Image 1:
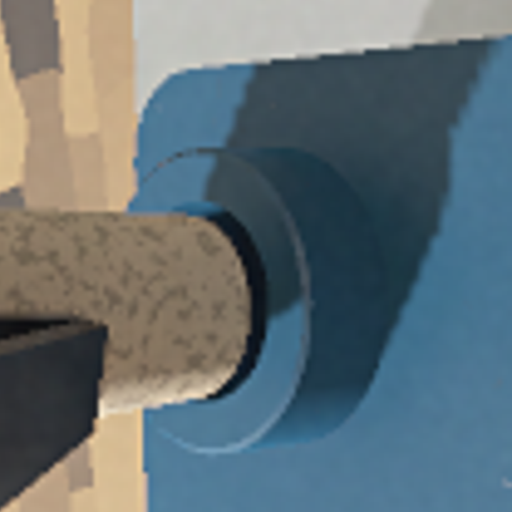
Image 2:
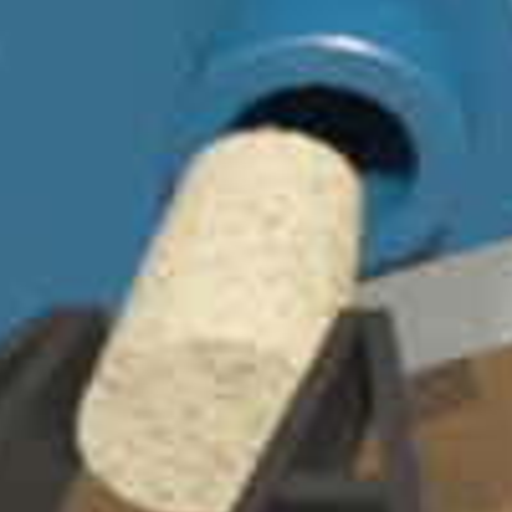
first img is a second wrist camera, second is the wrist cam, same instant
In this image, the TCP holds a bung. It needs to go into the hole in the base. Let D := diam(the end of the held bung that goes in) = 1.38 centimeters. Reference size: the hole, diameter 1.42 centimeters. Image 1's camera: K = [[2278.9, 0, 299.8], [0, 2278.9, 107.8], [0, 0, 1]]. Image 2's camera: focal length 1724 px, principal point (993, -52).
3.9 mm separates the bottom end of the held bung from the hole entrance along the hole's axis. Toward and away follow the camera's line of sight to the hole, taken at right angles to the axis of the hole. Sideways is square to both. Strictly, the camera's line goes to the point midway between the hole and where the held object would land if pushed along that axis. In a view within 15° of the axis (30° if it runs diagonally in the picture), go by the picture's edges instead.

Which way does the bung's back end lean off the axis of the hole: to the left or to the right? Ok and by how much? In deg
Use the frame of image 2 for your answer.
0 deg
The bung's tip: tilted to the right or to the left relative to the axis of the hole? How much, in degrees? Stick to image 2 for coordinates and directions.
0 deg
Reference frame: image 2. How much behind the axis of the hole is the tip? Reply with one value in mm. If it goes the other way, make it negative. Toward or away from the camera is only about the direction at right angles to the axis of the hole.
1.5
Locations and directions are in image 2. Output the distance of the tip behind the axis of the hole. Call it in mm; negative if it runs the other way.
1.5
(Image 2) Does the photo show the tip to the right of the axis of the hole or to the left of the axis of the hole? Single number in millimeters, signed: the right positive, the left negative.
-2.6
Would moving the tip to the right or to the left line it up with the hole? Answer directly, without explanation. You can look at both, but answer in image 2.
right
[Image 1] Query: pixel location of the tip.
(187, 306)
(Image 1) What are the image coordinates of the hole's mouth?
(200, 301)
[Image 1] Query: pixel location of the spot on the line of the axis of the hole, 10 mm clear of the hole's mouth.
(90, 308)
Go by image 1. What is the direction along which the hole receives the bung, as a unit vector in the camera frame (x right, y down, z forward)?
[0.72, 0.01, 0.69]
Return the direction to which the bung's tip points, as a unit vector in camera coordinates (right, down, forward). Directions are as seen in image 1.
[0.72, 0.01, 0.69]
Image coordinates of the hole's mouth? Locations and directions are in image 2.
(320, 162)
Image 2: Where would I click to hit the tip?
(271, 202)
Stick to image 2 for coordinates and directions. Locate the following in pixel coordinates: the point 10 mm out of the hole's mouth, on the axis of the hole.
(300, 244)
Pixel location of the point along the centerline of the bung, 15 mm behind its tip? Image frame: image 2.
(234, 338)
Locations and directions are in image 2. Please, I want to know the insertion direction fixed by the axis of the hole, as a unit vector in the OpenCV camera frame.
[-0.20, -0.47, 0.86]
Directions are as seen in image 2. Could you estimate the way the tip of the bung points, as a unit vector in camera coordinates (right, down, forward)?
[-0.20, -0.47, 0.86]
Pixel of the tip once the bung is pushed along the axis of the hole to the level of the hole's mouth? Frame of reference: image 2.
(280, 172)
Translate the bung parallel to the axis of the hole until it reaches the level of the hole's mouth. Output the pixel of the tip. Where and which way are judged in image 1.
(229, 303)
